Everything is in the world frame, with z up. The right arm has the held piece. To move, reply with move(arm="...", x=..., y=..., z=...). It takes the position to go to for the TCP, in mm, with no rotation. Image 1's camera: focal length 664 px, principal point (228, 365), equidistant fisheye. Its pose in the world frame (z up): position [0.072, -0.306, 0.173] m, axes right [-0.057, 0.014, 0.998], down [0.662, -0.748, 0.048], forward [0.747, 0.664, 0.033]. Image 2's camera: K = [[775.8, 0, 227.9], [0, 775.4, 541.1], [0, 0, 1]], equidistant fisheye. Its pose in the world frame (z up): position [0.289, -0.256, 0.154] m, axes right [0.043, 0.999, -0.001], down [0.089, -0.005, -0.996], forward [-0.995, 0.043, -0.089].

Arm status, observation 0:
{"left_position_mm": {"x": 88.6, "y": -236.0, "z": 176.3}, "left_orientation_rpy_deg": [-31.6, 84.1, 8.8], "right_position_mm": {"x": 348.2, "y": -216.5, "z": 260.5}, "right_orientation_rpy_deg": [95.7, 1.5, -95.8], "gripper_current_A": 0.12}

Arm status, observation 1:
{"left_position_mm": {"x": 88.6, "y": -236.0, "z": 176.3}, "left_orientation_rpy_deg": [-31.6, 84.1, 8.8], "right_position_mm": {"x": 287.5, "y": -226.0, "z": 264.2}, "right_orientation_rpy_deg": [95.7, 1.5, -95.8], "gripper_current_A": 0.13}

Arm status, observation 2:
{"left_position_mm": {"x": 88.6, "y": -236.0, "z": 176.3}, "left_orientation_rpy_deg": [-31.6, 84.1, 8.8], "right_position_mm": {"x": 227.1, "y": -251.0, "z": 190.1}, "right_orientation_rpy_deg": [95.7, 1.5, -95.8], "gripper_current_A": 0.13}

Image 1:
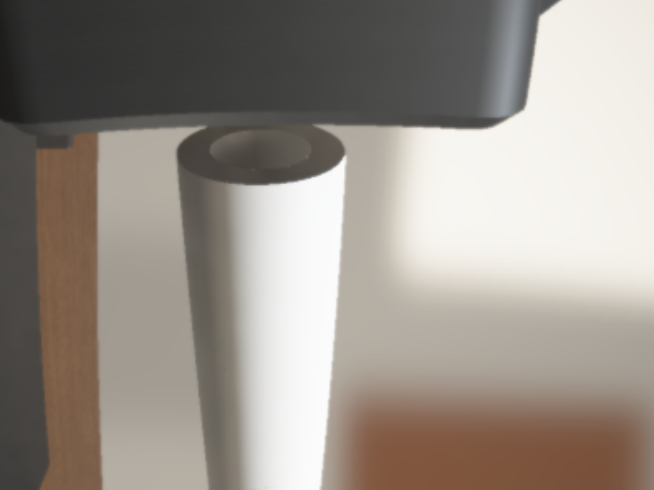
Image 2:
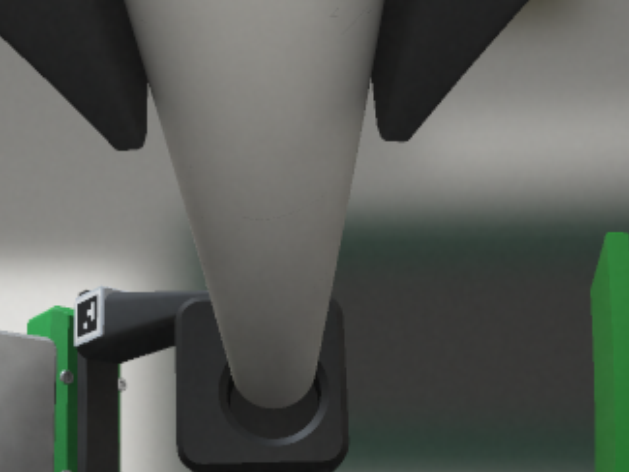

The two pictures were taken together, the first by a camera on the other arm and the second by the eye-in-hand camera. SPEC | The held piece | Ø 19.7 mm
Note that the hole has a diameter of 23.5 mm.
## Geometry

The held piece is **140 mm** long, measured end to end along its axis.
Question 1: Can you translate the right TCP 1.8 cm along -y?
move(arm="right", x=227.1, y=-269.0, z=190.1)
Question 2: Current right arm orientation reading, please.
[95.7, 1.5, -95.8]
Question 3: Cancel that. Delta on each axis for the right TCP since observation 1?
{"x": -60.4, "y": -25.0, "z": -74.1}
